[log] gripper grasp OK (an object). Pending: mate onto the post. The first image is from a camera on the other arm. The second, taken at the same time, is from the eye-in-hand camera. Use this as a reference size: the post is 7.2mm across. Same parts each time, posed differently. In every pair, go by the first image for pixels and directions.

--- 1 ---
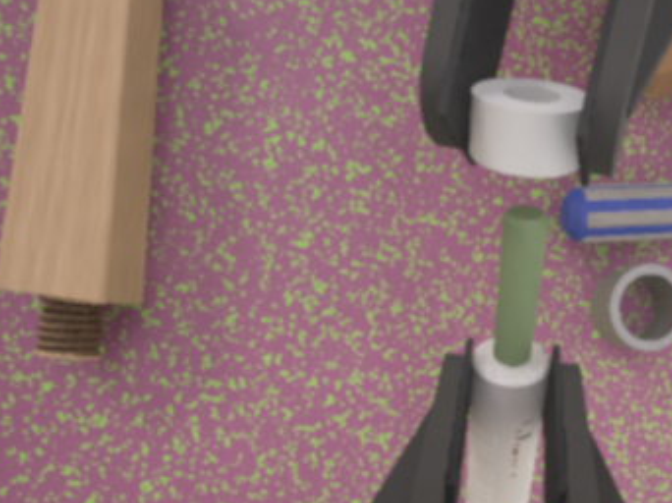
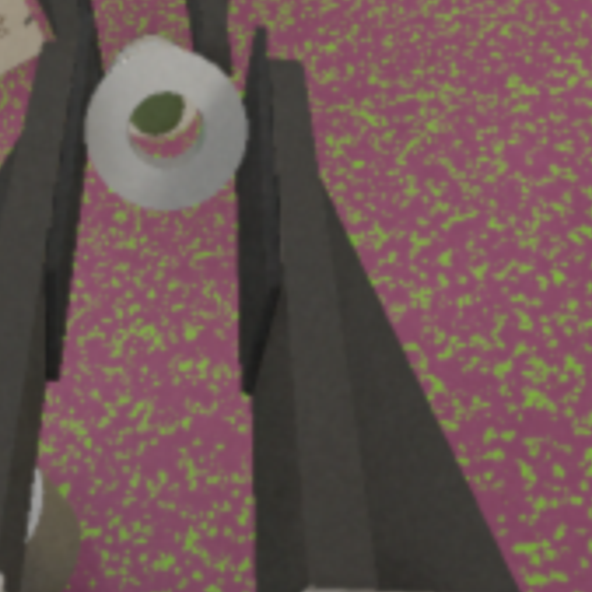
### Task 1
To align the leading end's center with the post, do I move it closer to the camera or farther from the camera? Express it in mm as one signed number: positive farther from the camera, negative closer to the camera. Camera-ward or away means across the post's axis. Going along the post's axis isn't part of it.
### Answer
-1.2
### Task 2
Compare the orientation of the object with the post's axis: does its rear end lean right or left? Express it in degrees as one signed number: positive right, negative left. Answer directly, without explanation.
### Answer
0

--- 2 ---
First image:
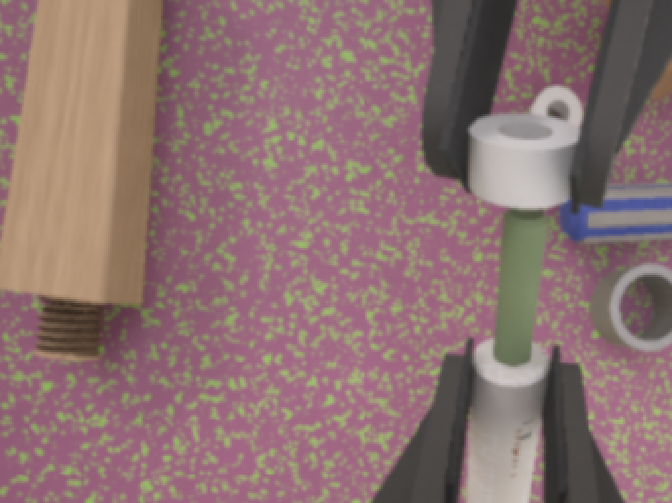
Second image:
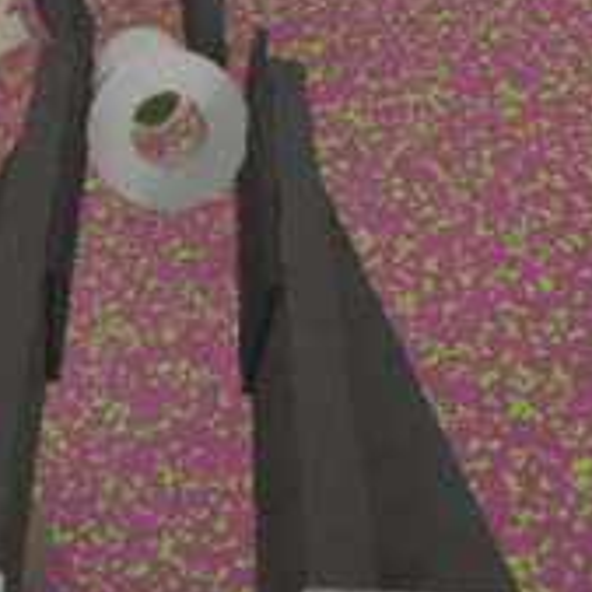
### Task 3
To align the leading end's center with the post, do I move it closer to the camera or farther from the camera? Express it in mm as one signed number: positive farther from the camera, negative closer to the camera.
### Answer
-2.9
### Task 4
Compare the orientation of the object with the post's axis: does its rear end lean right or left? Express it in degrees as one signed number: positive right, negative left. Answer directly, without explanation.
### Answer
-2

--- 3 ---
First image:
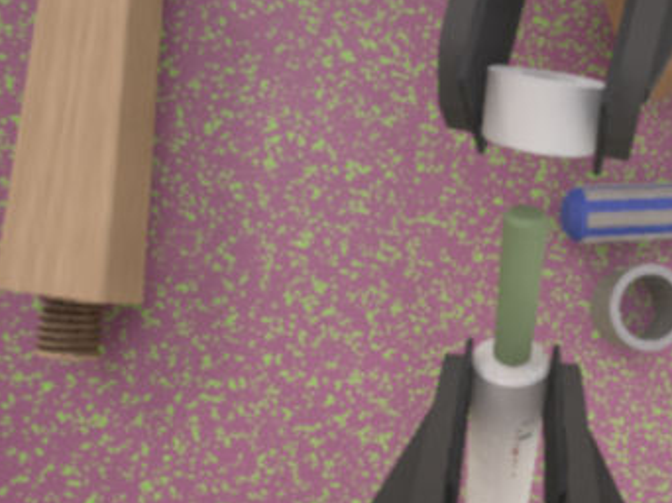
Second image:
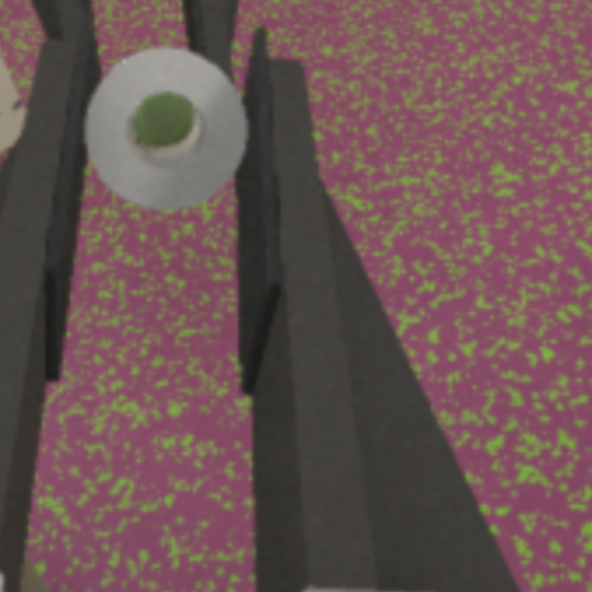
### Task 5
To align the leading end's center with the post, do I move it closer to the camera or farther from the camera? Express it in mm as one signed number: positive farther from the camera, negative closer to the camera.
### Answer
-0.9
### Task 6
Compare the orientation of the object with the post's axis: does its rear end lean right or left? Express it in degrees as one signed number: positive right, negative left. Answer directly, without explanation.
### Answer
2
